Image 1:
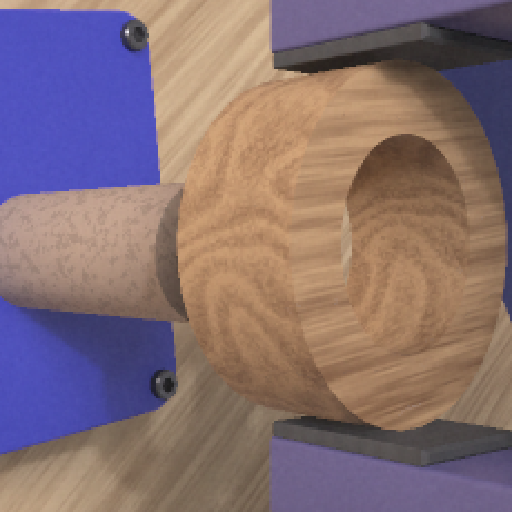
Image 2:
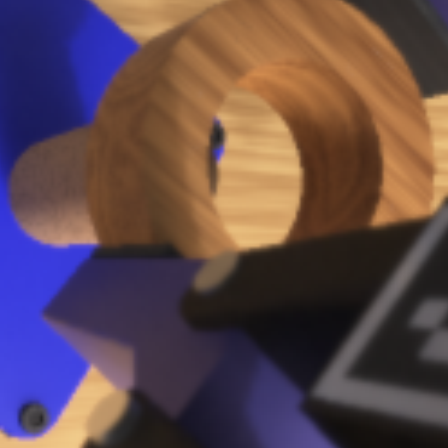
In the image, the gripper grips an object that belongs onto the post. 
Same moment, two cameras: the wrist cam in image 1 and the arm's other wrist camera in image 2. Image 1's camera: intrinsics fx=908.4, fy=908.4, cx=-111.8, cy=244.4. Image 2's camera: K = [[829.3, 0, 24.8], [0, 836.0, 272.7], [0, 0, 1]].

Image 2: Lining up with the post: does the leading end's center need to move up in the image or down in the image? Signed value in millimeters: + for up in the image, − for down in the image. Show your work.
Leading end at (225, 178), post at (160, 171)
Gap along the axis ≈ 16.6 mm
Pushed straight on, it lands at (166, 188)
Its miss has a component of 17.2 px down in the image
Scale that way ≈ 6.26 px/mm
Offset = 17.2 / 6.26 = 2.7 mm
Final answer: 2.7
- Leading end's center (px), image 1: (291, 244)
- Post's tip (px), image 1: (206, 252)
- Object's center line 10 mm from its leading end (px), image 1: (361, 244)
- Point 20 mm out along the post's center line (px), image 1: (326, 253)
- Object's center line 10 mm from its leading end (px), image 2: (268, 171)
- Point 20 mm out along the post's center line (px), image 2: (232, 157)
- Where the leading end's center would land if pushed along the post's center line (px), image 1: (194, 244)
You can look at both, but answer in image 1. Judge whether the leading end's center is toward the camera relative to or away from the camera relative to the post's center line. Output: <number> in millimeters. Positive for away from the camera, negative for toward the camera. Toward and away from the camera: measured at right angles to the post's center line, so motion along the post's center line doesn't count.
-2.6
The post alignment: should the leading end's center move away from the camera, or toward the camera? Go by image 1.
Away
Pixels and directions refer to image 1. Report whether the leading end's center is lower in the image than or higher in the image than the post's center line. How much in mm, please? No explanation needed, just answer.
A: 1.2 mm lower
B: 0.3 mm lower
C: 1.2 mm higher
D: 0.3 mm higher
C
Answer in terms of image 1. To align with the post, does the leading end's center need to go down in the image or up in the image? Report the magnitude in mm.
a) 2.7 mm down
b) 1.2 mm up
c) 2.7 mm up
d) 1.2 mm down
d
